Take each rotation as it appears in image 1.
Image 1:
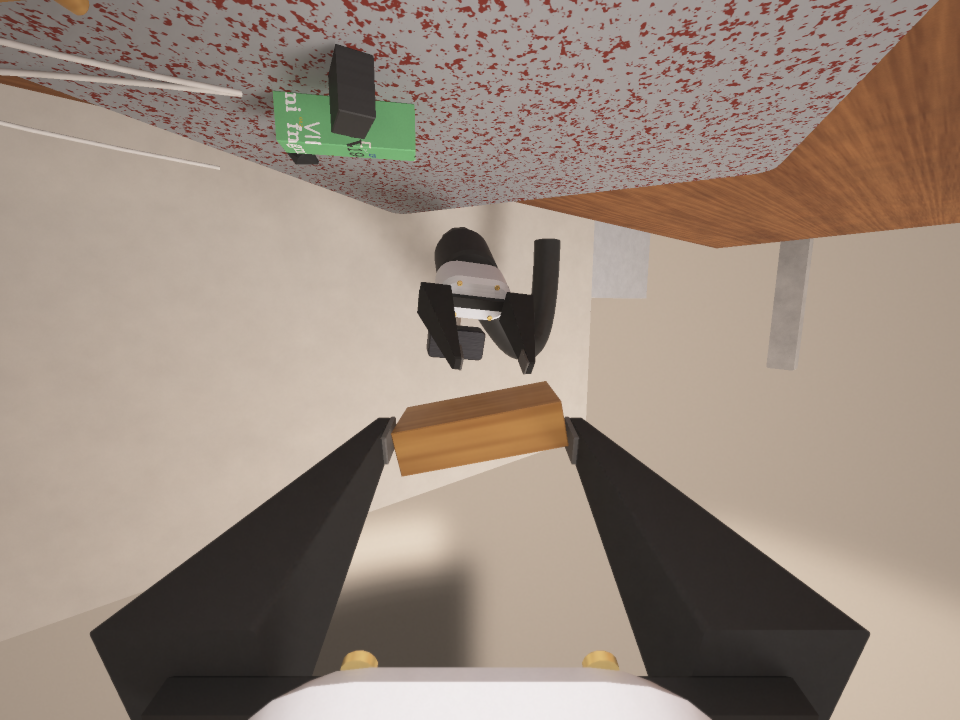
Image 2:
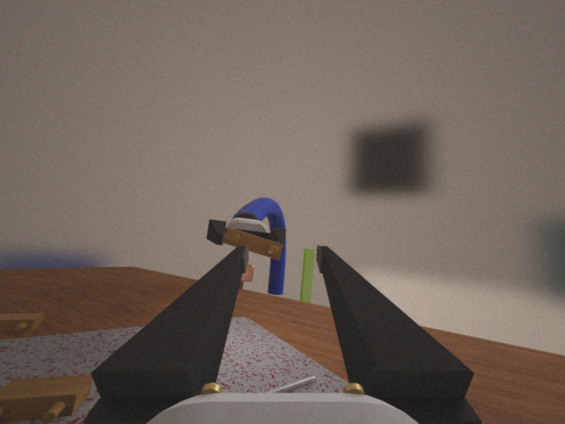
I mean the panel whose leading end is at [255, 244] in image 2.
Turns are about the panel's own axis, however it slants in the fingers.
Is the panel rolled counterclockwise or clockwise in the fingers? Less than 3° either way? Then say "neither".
Counterclockwise
